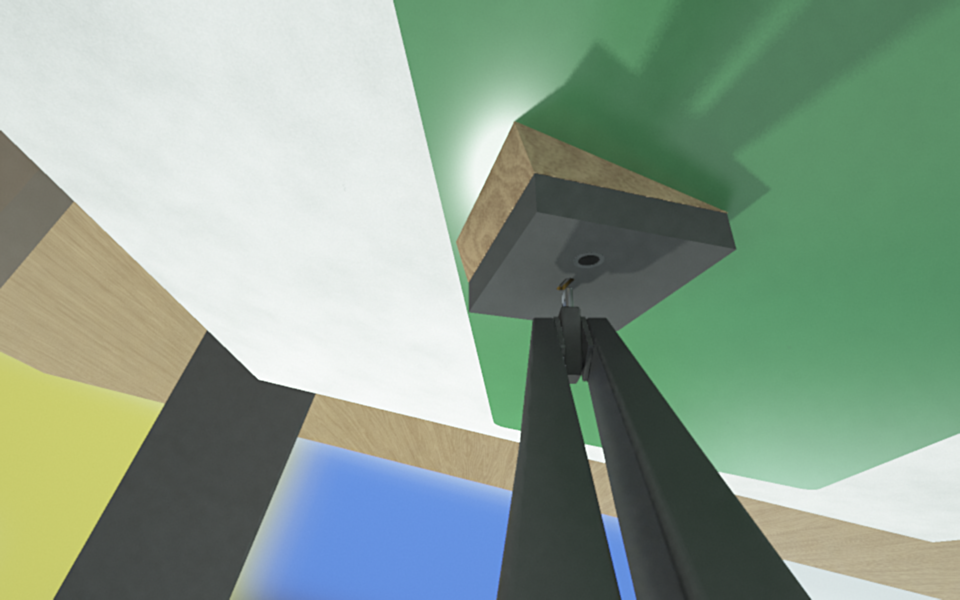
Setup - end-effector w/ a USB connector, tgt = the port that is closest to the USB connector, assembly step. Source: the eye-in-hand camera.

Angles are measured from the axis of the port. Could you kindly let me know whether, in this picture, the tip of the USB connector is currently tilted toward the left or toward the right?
The tip is tilted toward the right.

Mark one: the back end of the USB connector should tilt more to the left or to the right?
right

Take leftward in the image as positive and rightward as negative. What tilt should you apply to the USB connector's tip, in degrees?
2°

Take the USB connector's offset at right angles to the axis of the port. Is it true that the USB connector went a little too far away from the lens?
Yes

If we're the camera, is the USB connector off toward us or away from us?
away from us

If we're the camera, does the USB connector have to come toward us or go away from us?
toward us

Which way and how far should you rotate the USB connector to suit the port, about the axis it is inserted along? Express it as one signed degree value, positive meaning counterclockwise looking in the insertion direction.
-17°

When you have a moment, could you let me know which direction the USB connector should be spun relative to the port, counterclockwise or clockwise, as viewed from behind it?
Clockwise

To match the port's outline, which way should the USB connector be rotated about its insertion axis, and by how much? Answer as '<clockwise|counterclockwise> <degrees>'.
clockwise 17
